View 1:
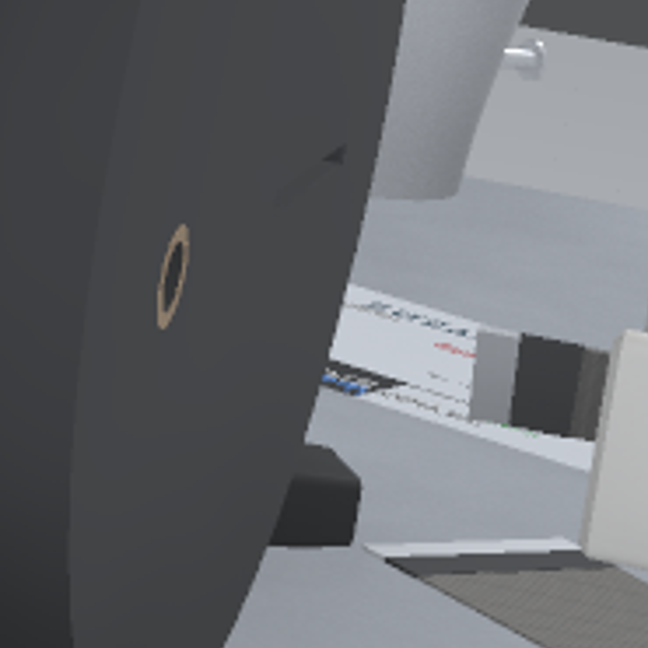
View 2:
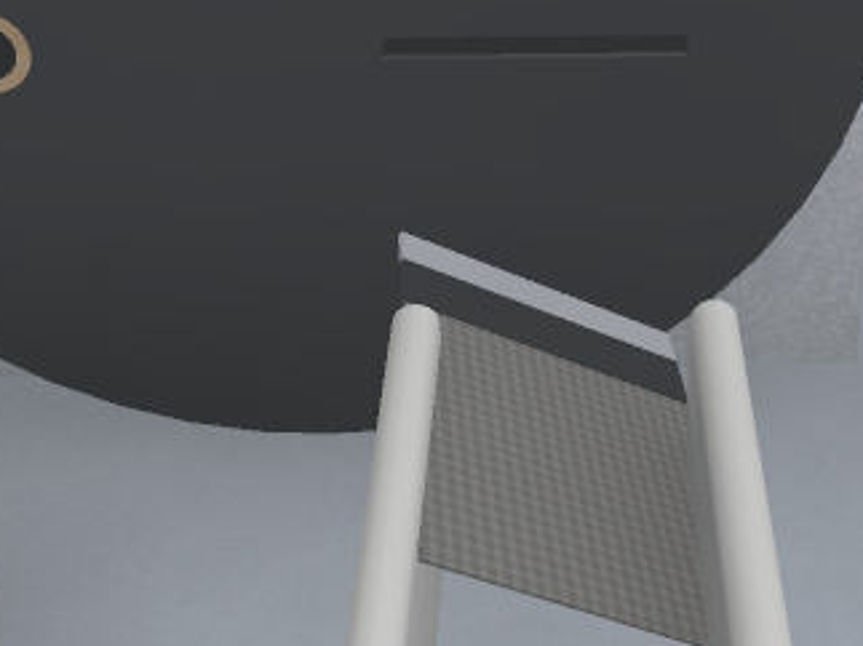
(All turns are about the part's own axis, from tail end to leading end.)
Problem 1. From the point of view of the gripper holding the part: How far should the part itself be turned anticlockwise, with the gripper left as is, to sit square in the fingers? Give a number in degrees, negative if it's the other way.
30
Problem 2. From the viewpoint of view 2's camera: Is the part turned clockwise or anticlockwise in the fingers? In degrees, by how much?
30° clockwise
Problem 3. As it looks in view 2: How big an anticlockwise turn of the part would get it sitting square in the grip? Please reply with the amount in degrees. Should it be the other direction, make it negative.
30
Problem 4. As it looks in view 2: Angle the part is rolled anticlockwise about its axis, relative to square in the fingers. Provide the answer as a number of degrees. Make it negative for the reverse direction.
-30
